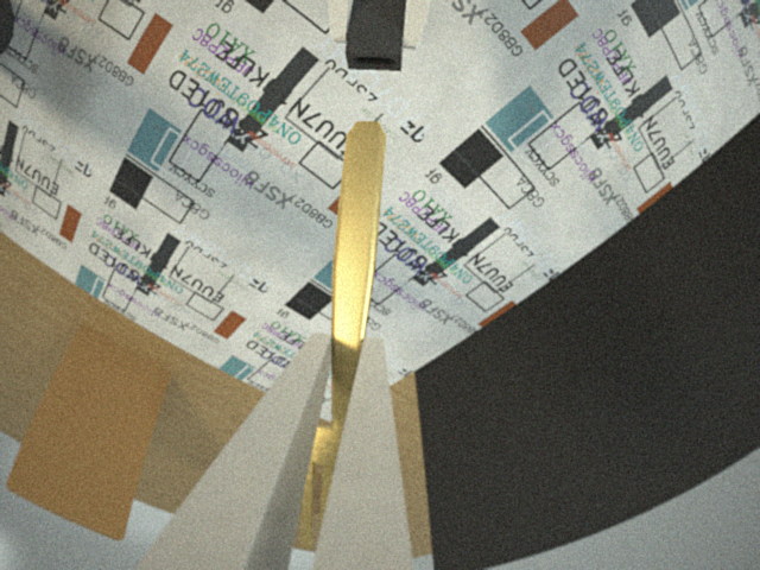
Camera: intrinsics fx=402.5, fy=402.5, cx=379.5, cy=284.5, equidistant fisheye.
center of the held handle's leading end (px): (367, 123)
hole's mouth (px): (373, 62)
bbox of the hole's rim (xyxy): [352, 56, 395, 68]
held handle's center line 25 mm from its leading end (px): (359, 210)
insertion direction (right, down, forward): [0.08, -1.00, 0.02]
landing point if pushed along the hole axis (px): (373, 62)
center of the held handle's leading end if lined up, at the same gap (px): (367, 122)

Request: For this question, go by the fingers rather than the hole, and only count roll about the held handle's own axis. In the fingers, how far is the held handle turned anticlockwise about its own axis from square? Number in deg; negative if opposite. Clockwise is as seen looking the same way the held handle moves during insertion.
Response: 7

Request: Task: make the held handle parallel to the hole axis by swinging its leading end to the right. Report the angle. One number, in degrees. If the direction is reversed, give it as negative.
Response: 0

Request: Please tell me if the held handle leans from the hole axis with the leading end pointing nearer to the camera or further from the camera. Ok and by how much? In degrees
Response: further, 3°

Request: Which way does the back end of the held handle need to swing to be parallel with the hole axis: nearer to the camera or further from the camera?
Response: further
